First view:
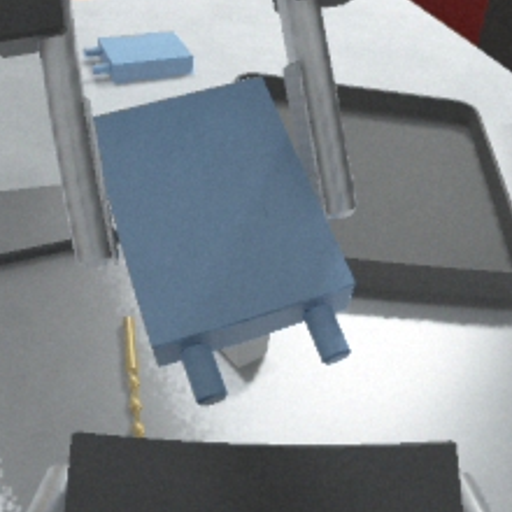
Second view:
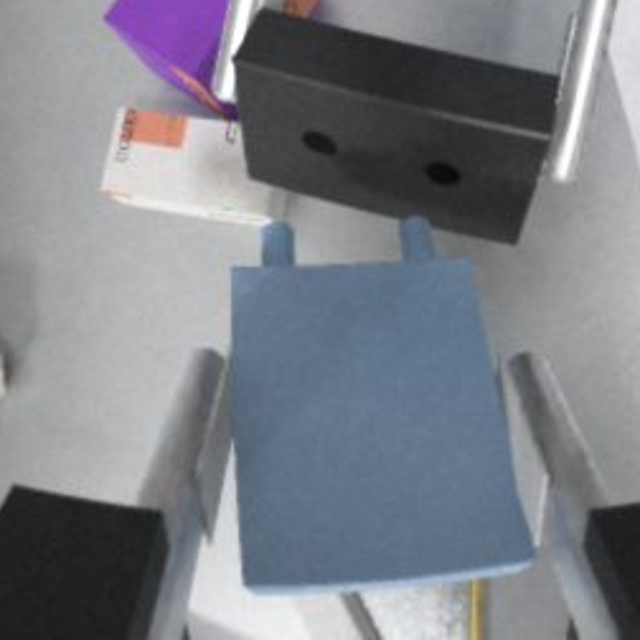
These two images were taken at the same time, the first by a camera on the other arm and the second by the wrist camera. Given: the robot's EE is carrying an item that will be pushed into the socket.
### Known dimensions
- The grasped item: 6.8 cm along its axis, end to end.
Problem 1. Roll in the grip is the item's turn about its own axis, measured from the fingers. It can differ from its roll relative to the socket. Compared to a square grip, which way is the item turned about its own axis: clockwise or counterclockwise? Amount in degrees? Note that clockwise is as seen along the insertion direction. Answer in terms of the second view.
0.0 degrees
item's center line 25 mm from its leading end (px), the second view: (357, 346)
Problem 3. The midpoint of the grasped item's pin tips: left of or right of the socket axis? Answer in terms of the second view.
left
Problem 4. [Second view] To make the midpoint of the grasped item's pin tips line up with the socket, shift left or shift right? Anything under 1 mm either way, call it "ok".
right
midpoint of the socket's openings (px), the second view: (380, 159)
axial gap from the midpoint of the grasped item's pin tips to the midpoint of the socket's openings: 16.6 mm
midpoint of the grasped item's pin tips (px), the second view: (345, 226)
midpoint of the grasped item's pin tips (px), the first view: (276, 380)
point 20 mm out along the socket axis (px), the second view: (351, 241)
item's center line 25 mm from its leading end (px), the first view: (233, 270)
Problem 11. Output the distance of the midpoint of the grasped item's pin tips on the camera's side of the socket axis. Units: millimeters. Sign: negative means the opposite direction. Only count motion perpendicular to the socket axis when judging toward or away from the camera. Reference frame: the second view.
-1.4
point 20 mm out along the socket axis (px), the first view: (265, 362)
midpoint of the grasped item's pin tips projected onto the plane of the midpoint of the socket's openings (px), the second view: (369, 160)
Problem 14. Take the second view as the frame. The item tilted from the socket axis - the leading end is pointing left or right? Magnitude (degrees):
20.5 degrees left
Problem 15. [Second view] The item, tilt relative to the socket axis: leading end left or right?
left
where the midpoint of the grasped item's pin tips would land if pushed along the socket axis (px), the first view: (276, 464)
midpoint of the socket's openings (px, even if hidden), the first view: (264, 463)
